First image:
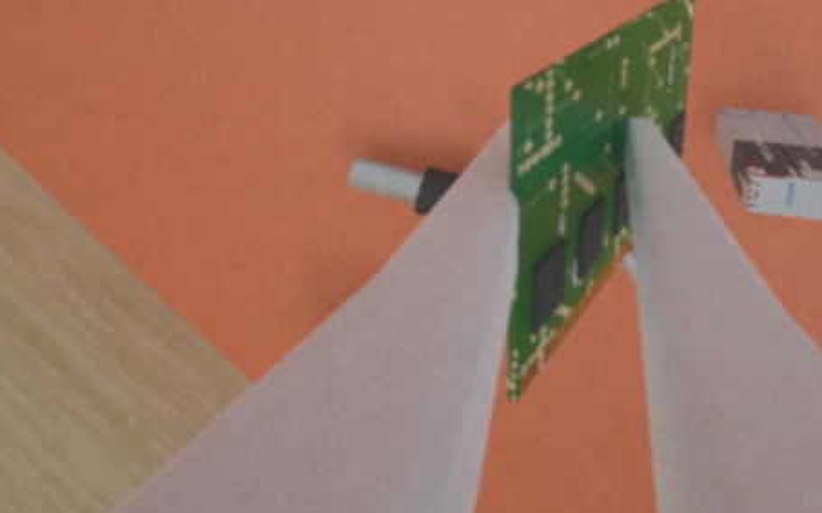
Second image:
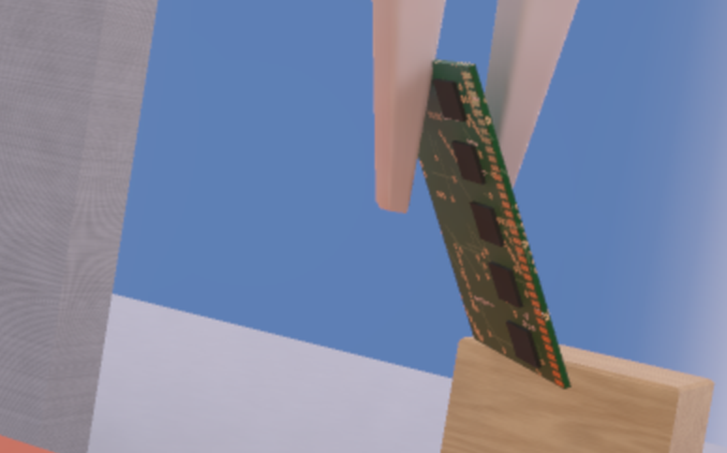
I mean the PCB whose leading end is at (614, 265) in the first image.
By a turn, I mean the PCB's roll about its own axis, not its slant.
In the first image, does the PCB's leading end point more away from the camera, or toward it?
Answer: away
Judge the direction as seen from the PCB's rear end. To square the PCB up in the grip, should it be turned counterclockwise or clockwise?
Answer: counterclockwise
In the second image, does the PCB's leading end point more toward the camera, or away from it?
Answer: toward
